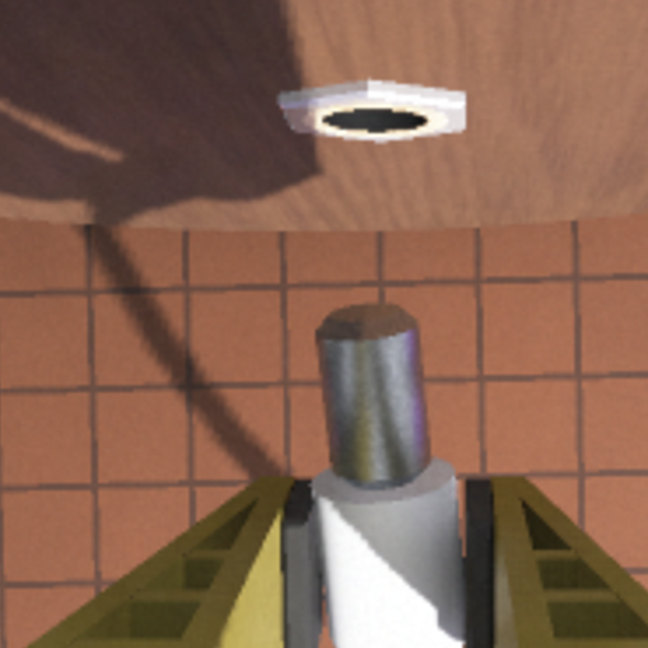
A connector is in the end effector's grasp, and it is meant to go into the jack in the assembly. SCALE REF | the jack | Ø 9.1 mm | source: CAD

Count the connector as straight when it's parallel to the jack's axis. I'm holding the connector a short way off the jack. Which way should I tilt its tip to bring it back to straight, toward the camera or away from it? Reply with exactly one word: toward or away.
away
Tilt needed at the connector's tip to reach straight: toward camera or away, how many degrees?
Away, 20°
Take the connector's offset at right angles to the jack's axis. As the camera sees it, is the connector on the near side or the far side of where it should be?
the near side
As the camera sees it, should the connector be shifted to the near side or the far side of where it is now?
the far side
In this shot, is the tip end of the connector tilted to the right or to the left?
It's tilted to the left.
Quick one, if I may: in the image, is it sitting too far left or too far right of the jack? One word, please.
left
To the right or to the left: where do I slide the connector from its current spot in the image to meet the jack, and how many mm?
To the right, 1 mm
